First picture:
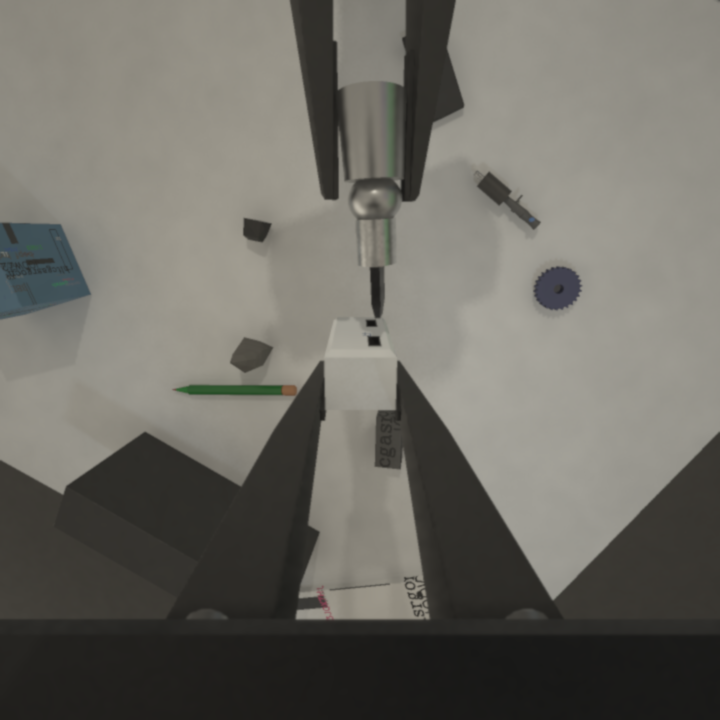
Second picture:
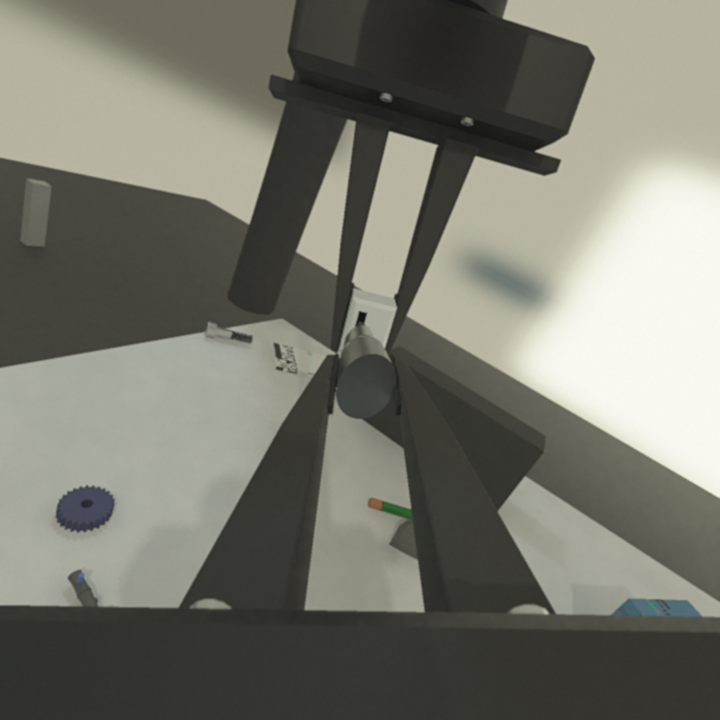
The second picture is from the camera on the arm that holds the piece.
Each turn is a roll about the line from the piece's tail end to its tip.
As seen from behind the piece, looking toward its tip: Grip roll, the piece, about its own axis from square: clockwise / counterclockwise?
Clockwise
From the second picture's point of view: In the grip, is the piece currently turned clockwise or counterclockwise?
Clockwise
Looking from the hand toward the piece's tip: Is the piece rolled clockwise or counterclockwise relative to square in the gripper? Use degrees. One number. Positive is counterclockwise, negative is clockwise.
-24
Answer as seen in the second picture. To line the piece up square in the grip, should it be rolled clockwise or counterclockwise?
Counterclockwise
